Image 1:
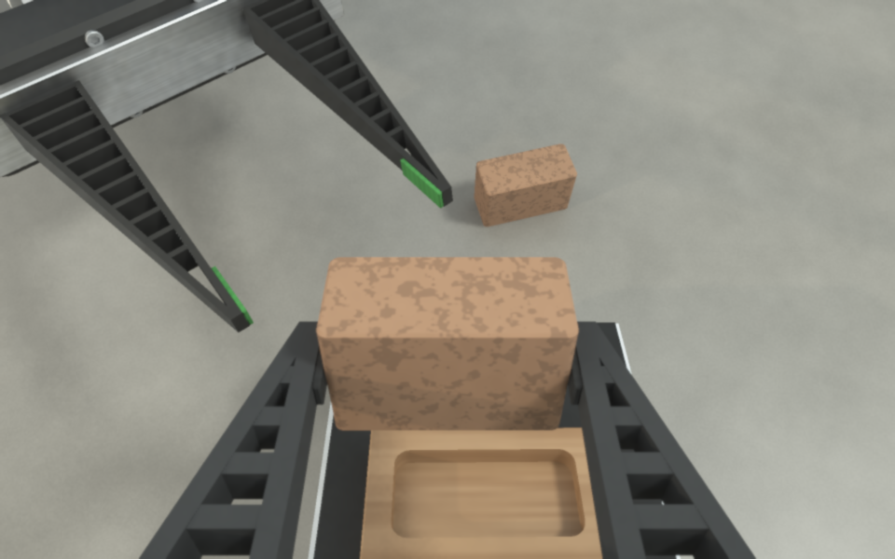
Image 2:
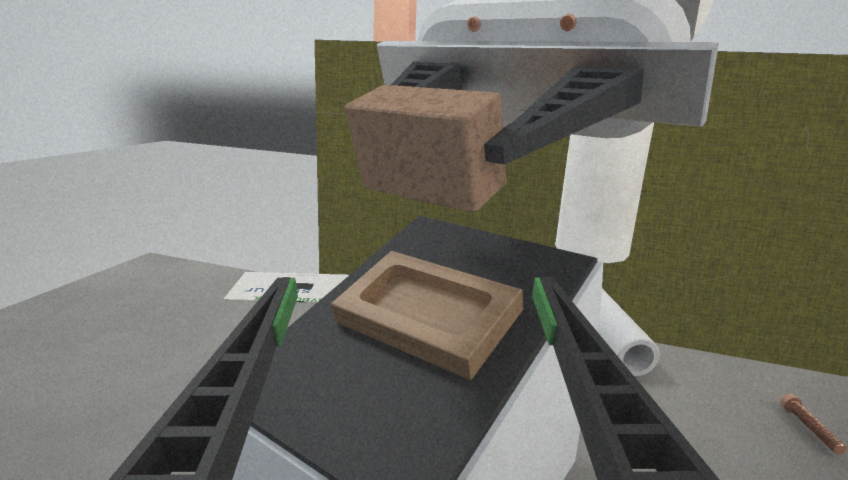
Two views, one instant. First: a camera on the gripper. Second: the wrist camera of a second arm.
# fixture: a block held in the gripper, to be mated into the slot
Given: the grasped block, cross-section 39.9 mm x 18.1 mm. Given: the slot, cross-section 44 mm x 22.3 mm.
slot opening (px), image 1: [486, 491]
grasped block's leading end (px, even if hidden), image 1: [447, 390]
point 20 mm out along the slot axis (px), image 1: [490, 444]
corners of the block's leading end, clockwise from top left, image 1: [348, 354], [546, 354], [557, 429], [337, 429]
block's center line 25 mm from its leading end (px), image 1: [447, 295]
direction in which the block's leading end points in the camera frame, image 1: [0.00, 0.72, 0.69]
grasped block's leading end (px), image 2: [432, 185]
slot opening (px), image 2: [423, 296]
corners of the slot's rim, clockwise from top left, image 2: [355, 297], [393, 262], [496, 294], [460, 338]
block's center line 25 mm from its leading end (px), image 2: [419, 101]
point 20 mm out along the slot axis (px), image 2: [414, 248]
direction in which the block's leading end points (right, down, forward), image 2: [0.15, 0.82, 0.55]
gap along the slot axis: 43.1 mm
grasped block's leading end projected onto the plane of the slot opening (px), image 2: [450, 298]
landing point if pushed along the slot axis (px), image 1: [447, 503]

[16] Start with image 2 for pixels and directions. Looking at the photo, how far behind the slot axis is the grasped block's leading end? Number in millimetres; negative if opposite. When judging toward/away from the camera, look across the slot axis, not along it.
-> -3.7

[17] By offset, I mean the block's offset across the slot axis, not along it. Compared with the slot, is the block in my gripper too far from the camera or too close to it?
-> It's too close to the camera.

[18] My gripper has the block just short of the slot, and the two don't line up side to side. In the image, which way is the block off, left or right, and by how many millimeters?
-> Right, 8.9 mm

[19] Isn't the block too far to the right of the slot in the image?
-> Yes

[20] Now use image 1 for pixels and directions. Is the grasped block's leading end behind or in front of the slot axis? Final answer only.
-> in front
